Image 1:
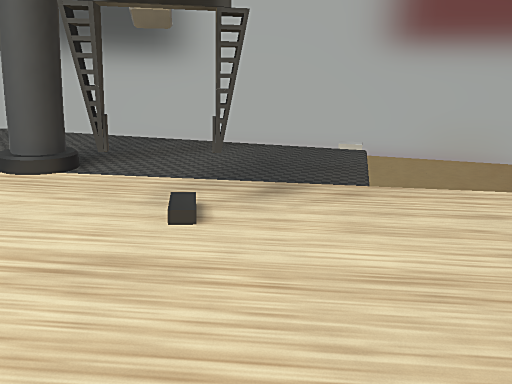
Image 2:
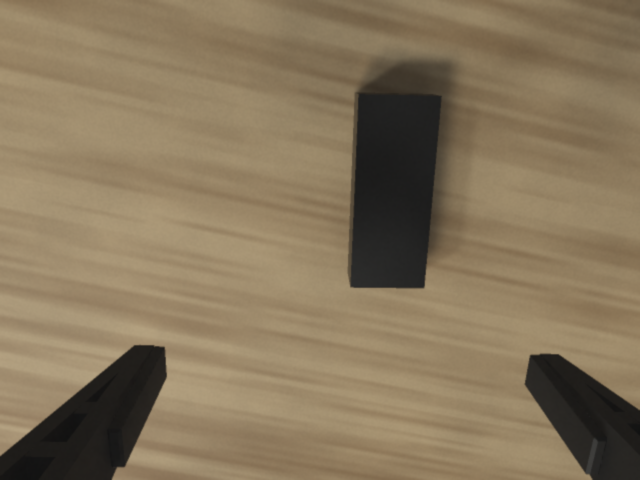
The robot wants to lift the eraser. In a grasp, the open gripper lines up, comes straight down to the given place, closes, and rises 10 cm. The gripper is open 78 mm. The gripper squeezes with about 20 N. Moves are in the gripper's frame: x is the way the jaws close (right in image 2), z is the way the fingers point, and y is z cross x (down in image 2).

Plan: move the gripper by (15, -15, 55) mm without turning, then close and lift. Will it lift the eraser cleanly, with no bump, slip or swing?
Yes.

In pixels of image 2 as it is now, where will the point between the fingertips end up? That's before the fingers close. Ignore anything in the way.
(386, 226)

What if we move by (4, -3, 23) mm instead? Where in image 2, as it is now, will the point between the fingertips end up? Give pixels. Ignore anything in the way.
(358, 305)

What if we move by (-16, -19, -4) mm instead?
(272, 290)

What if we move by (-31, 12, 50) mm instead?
(235, 310)

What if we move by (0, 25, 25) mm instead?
(337, 393)

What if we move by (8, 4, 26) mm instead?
(368, 325)

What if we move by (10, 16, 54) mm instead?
(364, 318)
